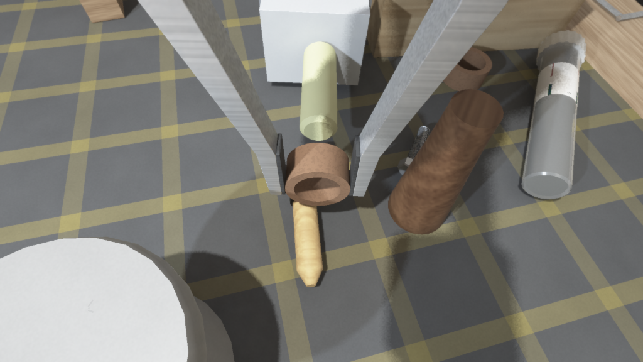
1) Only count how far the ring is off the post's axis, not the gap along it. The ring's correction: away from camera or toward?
Away from the camera.

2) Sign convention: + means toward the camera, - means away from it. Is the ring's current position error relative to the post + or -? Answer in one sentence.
The error is +.

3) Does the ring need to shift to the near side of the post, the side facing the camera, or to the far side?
far
